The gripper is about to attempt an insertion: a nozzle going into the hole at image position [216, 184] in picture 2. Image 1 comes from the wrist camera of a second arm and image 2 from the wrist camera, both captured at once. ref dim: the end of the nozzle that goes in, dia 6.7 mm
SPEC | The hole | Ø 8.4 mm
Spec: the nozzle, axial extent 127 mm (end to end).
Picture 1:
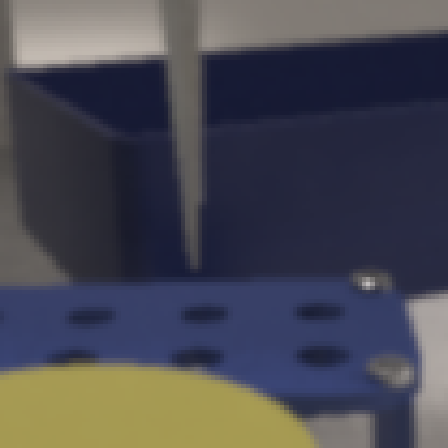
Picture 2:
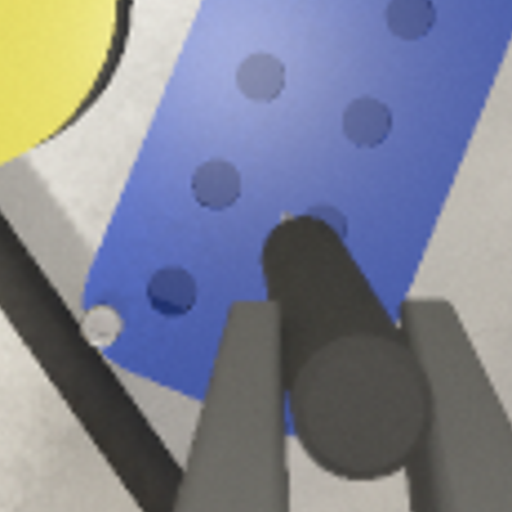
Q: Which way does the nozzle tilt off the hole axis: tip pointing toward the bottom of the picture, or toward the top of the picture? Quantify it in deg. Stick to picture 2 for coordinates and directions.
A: 0°
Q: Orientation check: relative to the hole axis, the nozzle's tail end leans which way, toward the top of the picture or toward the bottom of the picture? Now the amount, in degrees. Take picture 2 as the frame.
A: 0°
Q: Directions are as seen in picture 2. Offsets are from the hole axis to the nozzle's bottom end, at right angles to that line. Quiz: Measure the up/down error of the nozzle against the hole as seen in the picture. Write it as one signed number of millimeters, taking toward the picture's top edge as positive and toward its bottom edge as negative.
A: -4 mm
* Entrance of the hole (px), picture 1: [196, 358]
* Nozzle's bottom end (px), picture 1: [194, 267]
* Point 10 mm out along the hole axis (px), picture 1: [193, 297]
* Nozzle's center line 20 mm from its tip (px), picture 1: [187, 144]
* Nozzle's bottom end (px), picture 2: [286, 215]
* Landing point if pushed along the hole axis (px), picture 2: [283, 208]
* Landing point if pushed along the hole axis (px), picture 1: [197, 330]
